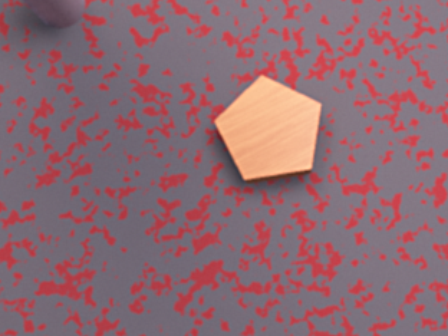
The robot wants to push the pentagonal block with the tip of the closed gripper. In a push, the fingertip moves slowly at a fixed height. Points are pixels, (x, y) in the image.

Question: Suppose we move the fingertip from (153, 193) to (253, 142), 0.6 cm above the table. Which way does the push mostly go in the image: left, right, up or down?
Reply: right

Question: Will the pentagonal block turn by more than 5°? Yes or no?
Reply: No
